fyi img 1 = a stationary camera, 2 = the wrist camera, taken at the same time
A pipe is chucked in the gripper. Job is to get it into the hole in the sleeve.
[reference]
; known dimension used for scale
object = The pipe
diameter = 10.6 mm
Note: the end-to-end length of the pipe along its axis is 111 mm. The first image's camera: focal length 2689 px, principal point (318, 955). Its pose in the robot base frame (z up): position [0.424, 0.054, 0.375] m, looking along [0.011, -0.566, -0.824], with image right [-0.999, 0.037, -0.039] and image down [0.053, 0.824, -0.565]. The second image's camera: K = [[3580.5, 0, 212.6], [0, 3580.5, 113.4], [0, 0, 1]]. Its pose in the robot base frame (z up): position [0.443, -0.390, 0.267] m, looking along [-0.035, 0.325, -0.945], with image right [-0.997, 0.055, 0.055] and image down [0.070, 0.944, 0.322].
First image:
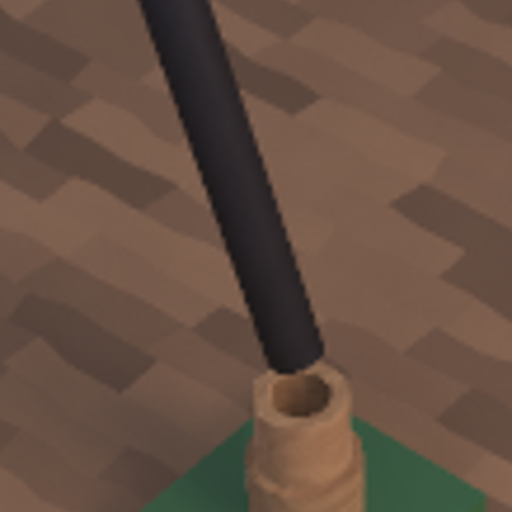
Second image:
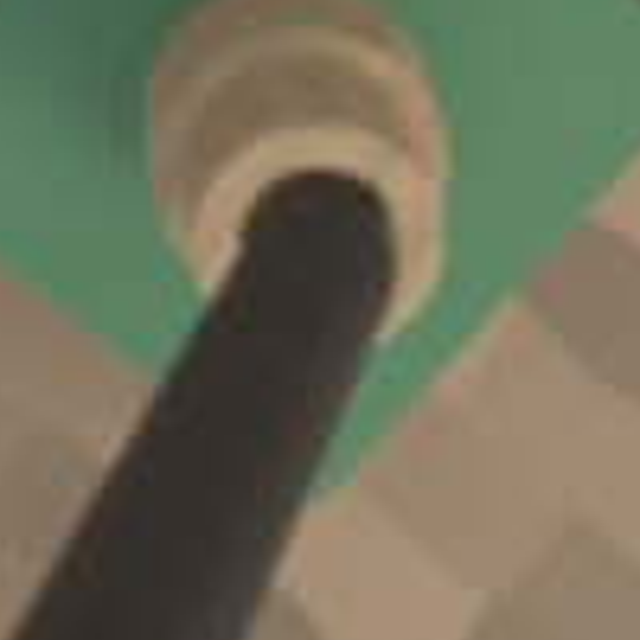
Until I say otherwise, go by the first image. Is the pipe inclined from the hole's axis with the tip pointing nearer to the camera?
yes
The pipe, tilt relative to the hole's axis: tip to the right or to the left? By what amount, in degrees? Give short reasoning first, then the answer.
Tip at (295, 354)
50 mm back along its center line: (212, 113)
If it were straight, that would be at (281, 120)
The difference has a component of 68.4 px to the left
At about 6.17 px/mm, that's 68.4 / 6.17 = 11.1 mm
Its rear end leans asin(11.1 / 50) = 13° that way, so its tip points to the right
Answer: right, 13°
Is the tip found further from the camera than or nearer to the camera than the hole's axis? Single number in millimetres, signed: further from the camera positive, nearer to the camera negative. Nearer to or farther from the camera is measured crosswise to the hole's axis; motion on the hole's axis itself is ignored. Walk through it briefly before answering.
The first image: tip at (295, 354), hole at (300, 393)
The second image: tip at (320, 268), hole at (316, 242)
Let g be the gap along the axis, d the offset away from the first image's camera, and s the offset to the right in the first image
s ≈ -0.4 mm
In the first image it looks 6.8 mm out along the axis: 0.72 g + 0.69 d = 6.8
In the second image it looks 1.7 mm out along the axis: 0.37 g - 0.92 d + 0.15 s = 1.7
Solving: g = 8.1 mm, d = 1.4 mm
Answer: 1.4
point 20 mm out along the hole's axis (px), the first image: (295, 307)
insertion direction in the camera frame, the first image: [0.04, 0.56, 0.82]
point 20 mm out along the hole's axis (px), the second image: (342, 353)
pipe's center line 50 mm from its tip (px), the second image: (185, 532)
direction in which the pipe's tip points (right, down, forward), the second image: [0.17, -0.24, 0.95]
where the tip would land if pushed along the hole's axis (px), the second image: (310, 226)
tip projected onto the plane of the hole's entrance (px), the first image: (297, 388)
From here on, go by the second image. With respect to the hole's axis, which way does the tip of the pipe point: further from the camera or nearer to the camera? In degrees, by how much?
further, 7°
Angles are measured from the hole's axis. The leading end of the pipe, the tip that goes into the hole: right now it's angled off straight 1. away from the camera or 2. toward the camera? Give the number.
1
